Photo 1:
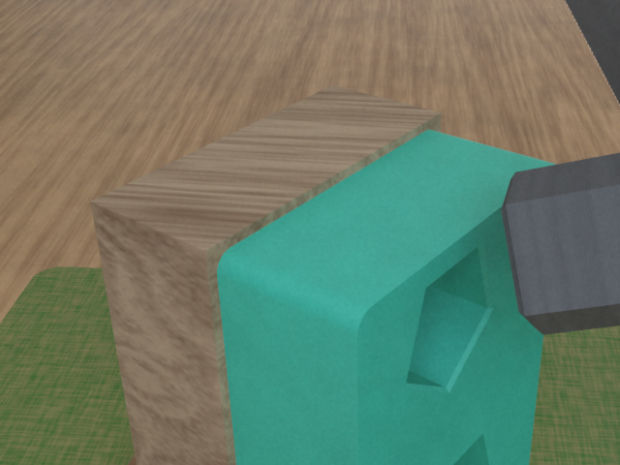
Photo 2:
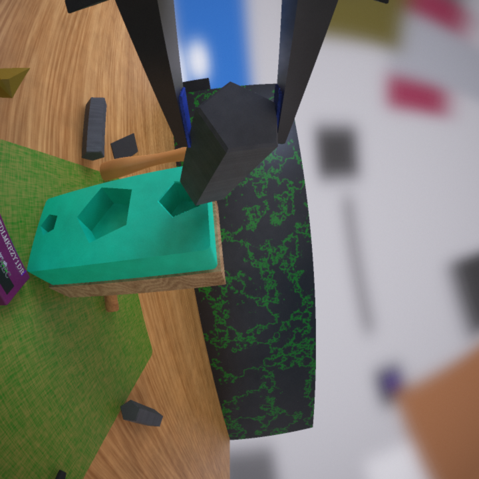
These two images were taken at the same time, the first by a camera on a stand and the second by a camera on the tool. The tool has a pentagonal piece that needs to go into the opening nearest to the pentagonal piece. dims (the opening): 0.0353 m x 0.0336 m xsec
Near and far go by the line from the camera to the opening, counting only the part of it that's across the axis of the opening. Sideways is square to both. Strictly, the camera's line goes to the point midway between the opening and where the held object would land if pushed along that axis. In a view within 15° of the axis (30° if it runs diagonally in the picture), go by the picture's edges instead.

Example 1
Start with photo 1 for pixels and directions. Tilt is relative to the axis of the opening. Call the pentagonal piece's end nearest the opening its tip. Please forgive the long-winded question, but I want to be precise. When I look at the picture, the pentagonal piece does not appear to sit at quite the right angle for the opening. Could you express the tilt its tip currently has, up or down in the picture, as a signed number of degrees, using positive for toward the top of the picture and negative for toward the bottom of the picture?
-29°

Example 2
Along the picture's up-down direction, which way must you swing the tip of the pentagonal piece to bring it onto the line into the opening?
Upward

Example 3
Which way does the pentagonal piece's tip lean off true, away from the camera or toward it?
Toward

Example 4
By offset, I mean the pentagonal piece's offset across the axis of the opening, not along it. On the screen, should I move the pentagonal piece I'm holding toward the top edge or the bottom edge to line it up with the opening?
bottom

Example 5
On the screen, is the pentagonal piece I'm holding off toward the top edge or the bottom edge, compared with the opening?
top

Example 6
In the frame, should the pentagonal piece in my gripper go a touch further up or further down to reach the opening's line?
down

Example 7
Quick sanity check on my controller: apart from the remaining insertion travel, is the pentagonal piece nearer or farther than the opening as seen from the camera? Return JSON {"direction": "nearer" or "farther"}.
{"direction": "nearer"}

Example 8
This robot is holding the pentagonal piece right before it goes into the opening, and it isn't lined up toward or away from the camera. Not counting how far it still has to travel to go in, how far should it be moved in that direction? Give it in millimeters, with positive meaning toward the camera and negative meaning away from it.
-11 mm
